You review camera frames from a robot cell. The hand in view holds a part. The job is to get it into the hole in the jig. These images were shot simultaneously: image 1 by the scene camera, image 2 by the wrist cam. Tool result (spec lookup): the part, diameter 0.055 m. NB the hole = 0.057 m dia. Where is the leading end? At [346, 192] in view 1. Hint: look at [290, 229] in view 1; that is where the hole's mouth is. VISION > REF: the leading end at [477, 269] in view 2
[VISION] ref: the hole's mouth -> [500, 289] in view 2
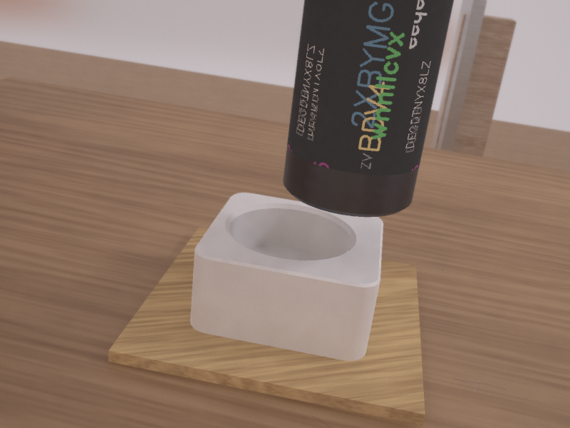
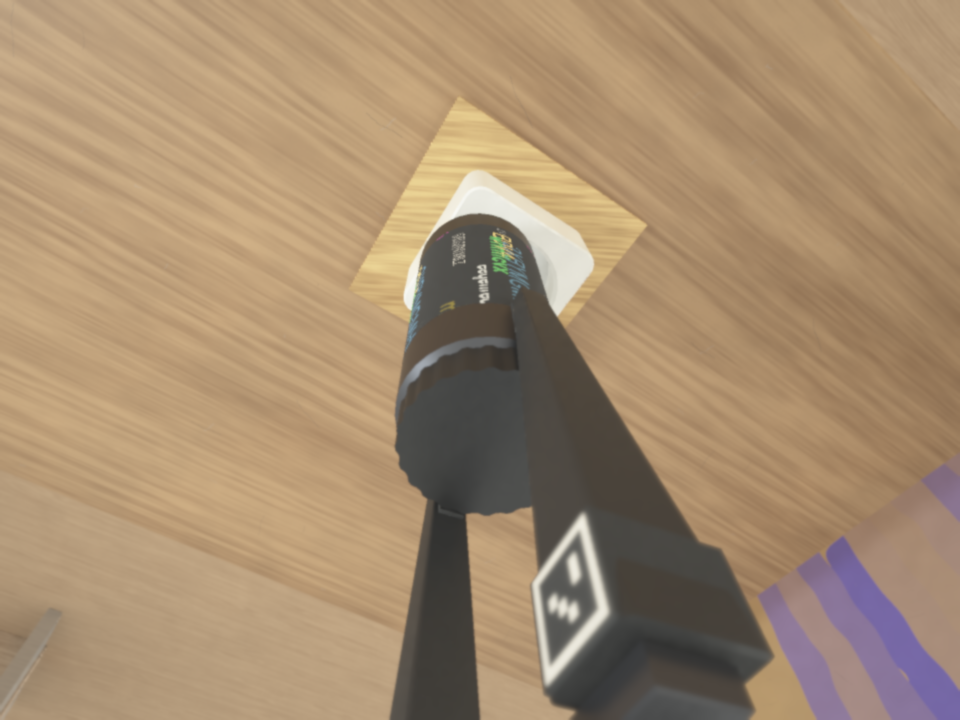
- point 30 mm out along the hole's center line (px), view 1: [298, 168]
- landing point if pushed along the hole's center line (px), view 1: [337, 248]
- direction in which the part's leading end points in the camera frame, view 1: [-0.11, 0.91, 0.39]
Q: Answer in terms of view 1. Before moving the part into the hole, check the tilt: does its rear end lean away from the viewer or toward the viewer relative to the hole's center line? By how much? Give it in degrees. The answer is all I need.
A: 0°
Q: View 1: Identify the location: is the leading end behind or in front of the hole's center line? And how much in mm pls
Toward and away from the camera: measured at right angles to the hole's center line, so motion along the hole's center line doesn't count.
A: 12.9 mm in front
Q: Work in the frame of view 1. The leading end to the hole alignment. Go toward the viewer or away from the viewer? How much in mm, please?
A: 12.9 mm away
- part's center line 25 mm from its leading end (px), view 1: [355, 135]
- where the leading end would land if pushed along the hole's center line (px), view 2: [476, 249]
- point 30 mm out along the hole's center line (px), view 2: [504, 313]
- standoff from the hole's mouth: 26.6 mm
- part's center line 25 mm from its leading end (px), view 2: [478, 290]
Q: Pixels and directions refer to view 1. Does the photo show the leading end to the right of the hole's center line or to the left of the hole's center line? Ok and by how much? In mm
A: 22.0 mm right
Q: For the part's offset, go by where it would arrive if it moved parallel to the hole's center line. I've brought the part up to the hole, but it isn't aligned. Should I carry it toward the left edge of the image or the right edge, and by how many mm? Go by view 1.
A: The left edge, 22.0 mm
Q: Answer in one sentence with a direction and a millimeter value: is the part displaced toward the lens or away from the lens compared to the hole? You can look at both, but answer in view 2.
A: It is displaced 23.3 mm toward the lens.
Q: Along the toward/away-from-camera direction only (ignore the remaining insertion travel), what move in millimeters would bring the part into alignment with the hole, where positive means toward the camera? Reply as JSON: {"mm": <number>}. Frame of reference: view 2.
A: {"mm": -23.3}
